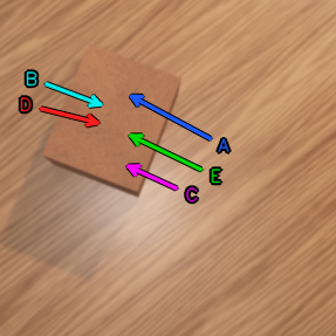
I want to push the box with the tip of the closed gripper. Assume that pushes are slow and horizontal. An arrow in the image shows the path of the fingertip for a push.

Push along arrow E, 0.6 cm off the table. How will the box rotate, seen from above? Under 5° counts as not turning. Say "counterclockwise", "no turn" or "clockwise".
no turn
